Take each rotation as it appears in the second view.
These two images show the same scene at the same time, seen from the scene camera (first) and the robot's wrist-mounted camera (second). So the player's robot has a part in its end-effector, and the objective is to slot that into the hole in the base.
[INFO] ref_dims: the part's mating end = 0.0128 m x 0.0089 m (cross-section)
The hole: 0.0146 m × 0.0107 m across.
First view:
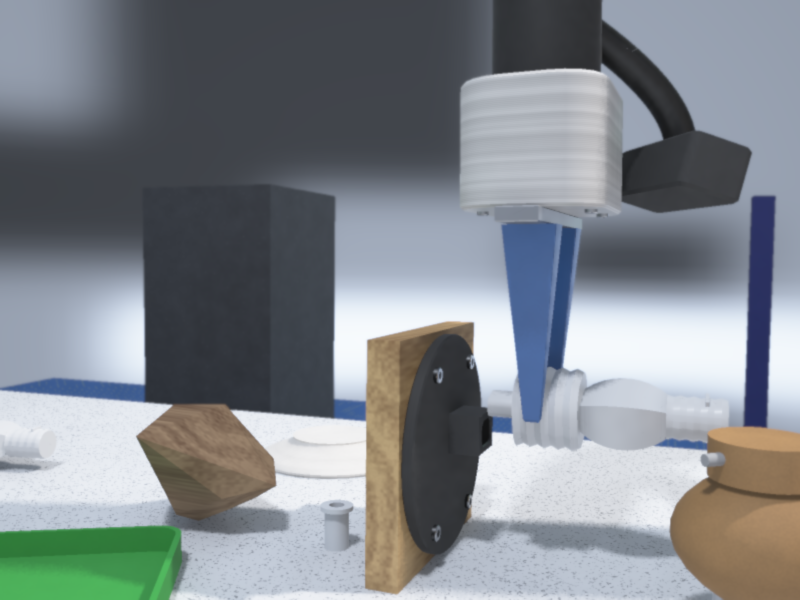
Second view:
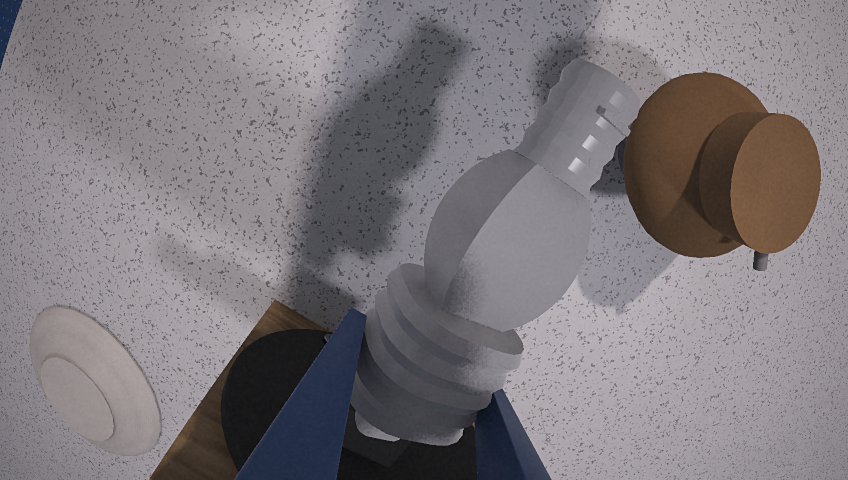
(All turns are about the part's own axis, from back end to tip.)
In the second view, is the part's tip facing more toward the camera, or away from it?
away

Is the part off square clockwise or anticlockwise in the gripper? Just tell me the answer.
anticlockwise

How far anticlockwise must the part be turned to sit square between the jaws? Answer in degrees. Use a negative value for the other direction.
-18
